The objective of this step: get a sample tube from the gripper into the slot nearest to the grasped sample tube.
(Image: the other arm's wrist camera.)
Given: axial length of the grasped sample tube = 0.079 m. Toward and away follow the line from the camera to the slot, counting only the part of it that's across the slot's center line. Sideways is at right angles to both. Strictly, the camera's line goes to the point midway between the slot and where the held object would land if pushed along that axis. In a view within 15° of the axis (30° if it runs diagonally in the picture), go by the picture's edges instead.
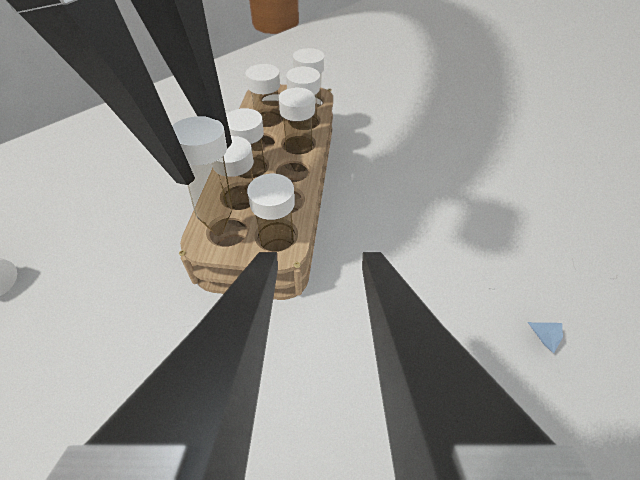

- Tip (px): (218, 232)
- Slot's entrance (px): (228, 229)
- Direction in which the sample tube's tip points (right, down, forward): [-0.05, 0.67, 0.74]
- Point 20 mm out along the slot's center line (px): (222, 210)
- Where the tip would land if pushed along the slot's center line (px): (220, 238)
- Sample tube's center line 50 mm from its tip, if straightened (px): (201, 177)
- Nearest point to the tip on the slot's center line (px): (226, 224)
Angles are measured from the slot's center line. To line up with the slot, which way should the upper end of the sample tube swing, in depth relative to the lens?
Toward the lens
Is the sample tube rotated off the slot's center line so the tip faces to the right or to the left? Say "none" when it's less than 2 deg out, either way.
Left
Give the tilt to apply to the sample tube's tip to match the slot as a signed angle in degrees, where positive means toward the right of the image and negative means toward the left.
+3°
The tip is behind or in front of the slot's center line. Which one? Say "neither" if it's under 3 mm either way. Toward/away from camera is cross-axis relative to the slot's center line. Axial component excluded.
In front
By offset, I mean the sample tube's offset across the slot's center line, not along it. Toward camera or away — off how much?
5.5 mm toward the camera.
